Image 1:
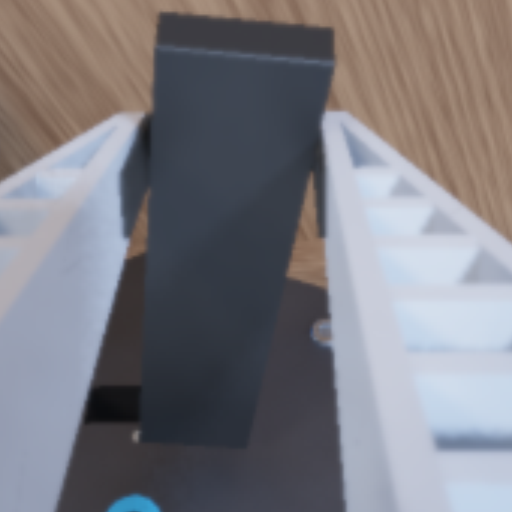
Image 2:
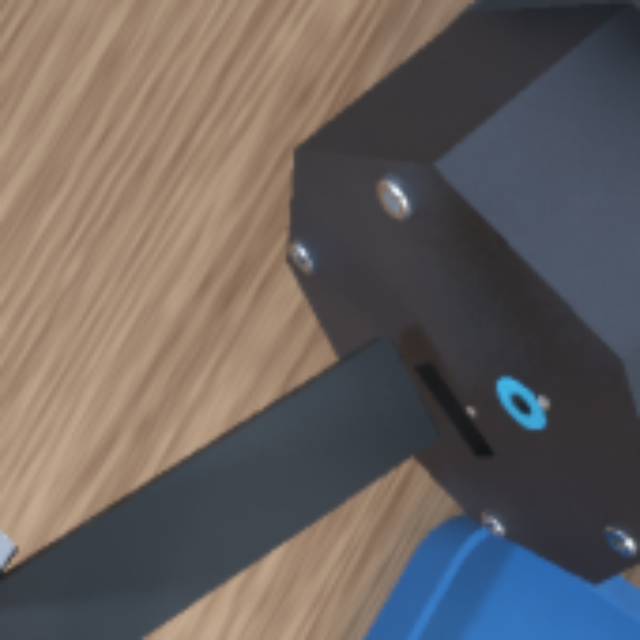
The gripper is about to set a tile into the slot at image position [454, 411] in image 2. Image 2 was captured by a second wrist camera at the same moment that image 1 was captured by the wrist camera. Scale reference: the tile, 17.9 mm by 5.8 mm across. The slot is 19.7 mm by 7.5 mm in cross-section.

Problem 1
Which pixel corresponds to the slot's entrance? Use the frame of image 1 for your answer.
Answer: [140, 403]
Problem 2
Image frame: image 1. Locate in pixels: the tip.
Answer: [193, 430]
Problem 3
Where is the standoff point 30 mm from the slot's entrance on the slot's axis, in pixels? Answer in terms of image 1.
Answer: [118, 310]
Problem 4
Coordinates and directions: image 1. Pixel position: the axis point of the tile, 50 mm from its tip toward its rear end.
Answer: [217, 250]
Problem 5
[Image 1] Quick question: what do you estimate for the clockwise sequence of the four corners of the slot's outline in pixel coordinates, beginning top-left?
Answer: [88, 386], [194, 383], [193, 420], [84, 424]
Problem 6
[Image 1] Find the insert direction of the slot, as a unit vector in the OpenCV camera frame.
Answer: [0.03, 0.67, 0.74]
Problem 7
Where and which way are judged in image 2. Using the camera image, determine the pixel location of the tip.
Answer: [408, 387]
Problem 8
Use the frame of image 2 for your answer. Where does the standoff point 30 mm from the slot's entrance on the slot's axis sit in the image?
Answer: [326, 525]
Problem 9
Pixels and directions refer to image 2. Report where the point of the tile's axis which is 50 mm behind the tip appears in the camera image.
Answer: [140, 562]
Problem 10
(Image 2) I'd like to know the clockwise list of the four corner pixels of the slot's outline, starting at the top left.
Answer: [412, 366], [431, 362], [496, 456], [475, 456]
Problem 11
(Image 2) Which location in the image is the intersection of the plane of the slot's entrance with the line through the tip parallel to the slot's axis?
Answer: [445, 355]
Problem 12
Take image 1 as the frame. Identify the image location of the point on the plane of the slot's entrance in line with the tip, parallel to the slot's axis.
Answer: [197, 451]
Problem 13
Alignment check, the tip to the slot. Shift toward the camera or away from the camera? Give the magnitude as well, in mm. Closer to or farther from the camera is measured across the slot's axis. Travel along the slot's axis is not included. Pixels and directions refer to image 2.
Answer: Away, 12.0 mm
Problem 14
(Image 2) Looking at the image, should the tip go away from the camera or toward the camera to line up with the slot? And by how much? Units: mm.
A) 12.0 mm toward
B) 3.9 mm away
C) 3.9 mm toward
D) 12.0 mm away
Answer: D
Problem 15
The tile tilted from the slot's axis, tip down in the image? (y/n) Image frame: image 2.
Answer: Yes
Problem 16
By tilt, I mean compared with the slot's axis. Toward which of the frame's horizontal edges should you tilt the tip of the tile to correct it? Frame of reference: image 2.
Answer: Toward the top edge
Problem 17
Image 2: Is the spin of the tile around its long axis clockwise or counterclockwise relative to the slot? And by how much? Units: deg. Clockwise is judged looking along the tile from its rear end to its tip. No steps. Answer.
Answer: Clockwise, 2 degrees
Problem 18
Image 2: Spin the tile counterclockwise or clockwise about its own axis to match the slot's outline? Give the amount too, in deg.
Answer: Counterclockwise, 2 degrees
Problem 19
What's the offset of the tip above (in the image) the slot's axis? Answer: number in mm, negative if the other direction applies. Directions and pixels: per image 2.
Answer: +8.0
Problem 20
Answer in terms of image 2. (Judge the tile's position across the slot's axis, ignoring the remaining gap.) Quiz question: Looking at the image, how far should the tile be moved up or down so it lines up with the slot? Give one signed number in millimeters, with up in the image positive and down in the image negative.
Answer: -8.0 mm
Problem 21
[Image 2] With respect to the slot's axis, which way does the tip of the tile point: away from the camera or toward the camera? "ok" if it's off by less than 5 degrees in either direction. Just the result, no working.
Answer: ok
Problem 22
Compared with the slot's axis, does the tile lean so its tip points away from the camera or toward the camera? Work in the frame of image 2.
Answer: Away
